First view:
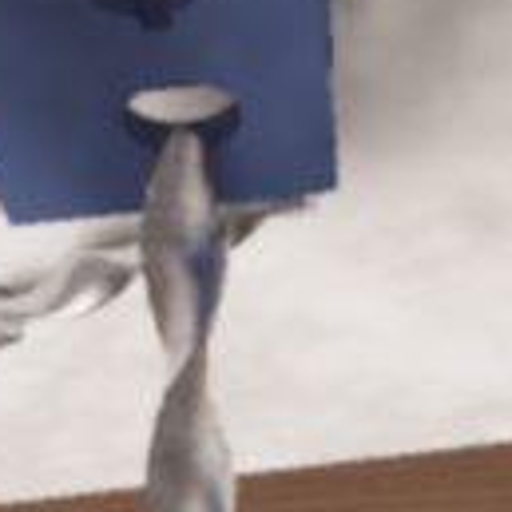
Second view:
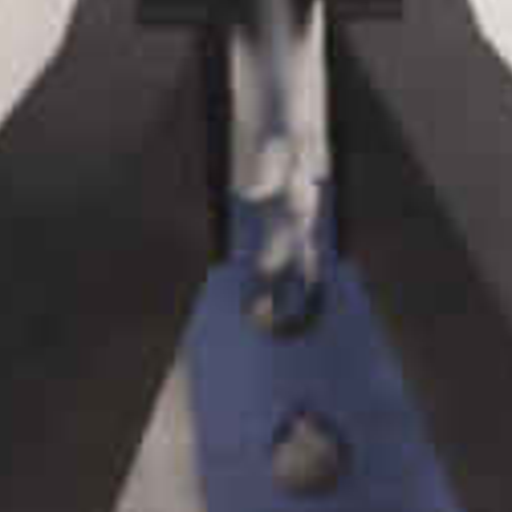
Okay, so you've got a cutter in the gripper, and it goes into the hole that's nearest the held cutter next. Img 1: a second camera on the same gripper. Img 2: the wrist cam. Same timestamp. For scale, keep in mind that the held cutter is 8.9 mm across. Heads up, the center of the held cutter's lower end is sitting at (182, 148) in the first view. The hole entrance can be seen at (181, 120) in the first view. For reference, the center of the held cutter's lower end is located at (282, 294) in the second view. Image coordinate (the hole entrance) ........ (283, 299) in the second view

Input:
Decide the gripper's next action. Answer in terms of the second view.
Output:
Swing the cutter's back end 8° down in the image, pivoting on its leading end. Then push it straight in.
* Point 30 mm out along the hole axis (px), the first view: (193, 418)
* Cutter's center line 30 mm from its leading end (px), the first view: (189, 460)
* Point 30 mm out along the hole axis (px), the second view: (277, 239)
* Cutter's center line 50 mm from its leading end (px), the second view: (277, 126)
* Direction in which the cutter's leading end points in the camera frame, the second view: [0.02, 0.59, 0.81]
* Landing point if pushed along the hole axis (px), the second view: (283, 299)
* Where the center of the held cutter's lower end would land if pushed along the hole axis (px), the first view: (181, 120)
